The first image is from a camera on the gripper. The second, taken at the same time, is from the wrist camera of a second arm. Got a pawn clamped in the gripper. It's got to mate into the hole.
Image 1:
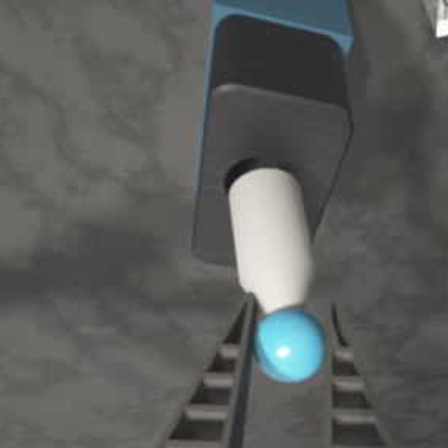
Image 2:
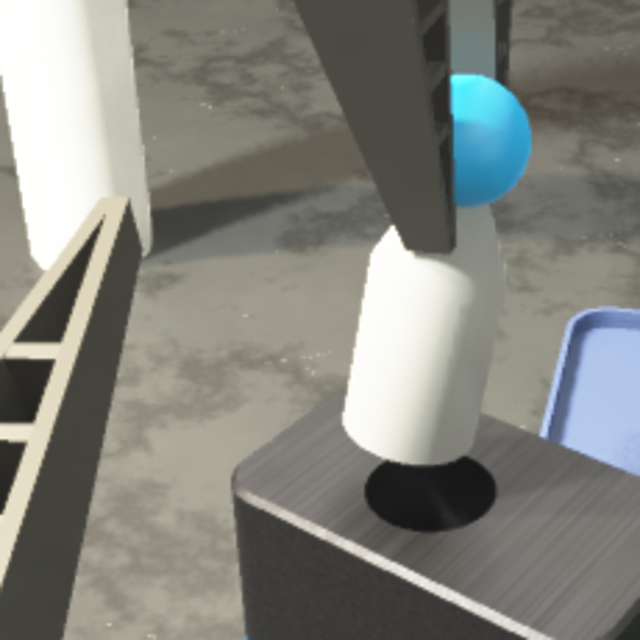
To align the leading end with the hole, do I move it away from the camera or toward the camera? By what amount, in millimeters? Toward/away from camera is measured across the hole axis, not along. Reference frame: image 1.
away, 6.1 mm
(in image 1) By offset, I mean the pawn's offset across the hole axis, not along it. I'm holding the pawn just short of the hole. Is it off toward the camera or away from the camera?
It's off toward the camera.
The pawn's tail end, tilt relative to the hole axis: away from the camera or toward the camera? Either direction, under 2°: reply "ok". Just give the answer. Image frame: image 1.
away
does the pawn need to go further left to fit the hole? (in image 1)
yes
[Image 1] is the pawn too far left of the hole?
no
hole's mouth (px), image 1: (258, 186)
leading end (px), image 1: (264, 193)
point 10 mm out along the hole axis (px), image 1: (257, 203)
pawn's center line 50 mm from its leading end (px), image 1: (284, 310)
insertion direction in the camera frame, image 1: [-0.04, -0.83, 0.56]
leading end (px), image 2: (408, 429)
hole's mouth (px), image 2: (430, 489)
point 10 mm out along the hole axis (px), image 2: (430, 449)
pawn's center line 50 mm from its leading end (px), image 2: (453, 204)
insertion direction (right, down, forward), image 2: [0.00, 0.86, 0.52]
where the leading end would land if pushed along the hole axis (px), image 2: (409, 474)
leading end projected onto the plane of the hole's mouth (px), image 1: (264, 173)
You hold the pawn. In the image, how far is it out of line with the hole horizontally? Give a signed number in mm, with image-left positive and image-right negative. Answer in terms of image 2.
+4.3 mm
